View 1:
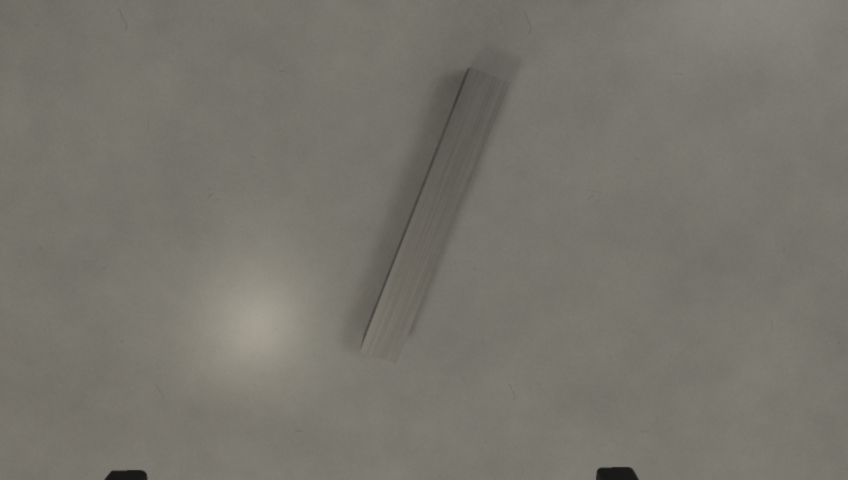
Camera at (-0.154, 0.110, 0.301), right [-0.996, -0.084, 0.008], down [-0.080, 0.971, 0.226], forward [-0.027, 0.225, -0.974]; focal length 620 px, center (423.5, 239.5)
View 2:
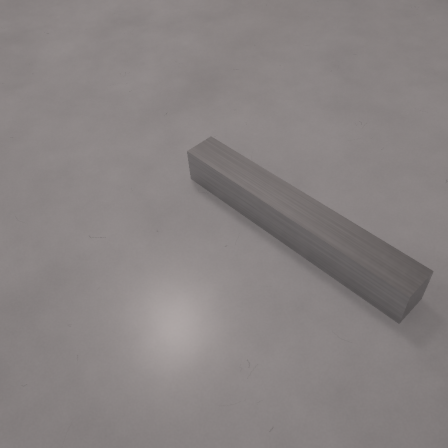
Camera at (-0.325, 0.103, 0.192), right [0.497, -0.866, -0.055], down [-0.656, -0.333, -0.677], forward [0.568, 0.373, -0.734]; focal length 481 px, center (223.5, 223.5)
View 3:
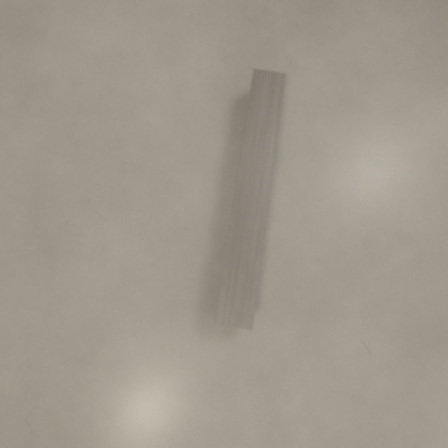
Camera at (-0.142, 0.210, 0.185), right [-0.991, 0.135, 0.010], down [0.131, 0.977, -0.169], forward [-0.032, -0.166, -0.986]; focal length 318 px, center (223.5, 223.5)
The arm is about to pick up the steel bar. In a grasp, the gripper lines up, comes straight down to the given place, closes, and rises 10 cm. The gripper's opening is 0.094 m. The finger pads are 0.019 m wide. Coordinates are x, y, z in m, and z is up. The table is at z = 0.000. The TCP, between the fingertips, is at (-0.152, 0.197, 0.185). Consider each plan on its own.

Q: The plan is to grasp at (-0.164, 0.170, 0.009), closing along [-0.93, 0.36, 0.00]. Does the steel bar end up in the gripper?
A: Yes

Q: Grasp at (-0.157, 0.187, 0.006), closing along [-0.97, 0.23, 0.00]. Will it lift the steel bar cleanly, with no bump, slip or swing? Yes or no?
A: Yes

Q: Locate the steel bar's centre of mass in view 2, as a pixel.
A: (292, 217)

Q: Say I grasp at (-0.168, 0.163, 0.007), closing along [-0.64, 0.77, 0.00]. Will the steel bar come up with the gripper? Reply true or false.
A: true

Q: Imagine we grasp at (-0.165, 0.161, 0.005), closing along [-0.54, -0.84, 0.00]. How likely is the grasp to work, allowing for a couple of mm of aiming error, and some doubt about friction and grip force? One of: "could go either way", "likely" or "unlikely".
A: unlikely

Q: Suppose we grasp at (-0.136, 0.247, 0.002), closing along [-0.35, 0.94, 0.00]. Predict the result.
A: A finger catches its edge, and pushes it aside.

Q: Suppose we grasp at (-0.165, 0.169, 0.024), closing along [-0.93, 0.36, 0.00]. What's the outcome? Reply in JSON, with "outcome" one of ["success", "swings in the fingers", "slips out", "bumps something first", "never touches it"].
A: {"outcome": "never touches it"}

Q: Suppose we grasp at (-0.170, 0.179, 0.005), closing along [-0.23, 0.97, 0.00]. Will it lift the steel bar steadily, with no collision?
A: No

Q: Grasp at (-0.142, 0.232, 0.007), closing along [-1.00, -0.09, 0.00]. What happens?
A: It swings in the fingers, since they grip too far from its center of mass.
